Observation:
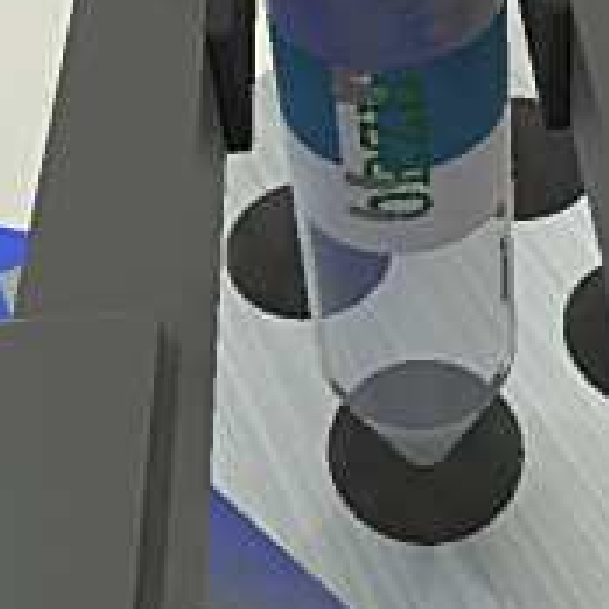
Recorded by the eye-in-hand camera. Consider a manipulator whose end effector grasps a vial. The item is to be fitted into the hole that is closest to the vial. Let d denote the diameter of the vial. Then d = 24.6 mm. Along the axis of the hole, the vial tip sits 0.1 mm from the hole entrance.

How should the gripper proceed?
It's lined up and straight, so push it straight in.
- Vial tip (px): (424, 443)
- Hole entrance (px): (425, 447)
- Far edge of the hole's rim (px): (417, 360)
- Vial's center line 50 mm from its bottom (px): (401, 181)
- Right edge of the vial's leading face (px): (448, 442)
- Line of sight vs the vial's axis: 32.2 deg
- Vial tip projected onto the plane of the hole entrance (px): (424, 444)
